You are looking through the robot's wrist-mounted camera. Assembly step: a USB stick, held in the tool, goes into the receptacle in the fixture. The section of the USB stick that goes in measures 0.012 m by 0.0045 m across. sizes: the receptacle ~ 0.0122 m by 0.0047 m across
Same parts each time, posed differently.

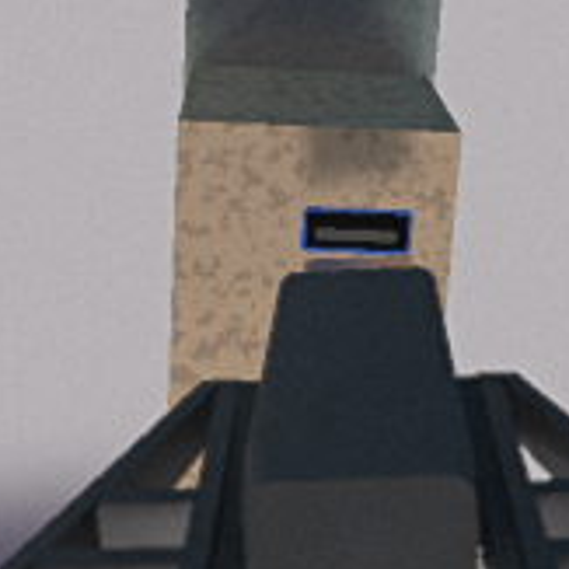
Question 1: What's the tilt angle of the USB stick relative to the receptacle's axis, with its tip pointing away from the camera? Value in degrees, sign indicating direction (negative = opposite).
6
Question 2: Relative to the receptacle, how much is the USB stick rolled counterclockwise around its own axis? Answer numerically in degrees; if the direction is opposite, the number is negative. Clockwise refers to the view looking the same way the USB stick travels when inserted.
7
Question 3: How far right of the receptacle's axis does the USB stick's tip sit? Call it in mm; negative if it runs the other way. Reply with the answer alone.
-0.9
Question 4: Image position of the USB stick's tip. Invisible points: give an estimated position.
(358, 275)
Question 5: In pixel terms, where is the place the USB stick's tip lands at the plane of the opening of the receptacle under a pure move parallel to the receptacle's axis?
(352, 245)

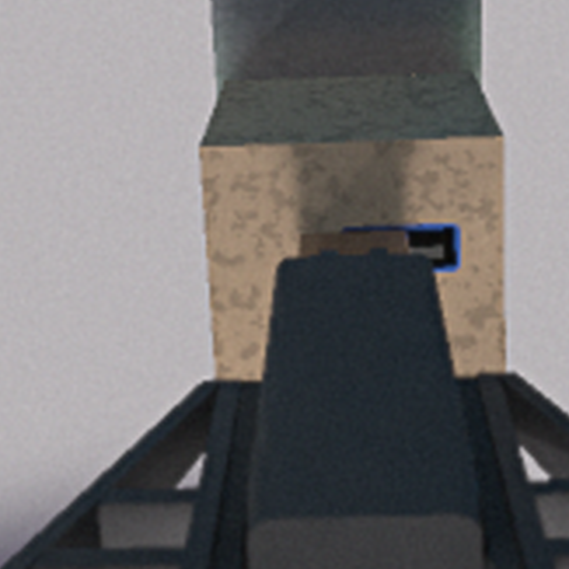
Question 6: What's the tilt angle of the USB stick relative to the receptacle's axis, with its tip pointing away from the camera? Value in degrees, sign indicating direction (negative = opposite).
0
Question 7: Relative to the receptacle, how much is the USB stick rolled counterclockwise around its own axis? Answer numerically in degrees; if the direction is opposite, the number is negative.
0
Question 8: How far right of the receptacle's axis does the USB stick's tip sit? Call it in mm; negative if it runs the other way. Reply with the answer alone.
-5.2
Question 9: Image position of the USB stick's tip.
(353, 249)
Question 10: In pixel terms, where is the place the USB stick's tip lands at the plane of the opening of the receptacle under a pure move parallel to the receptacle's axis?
(353, 249)
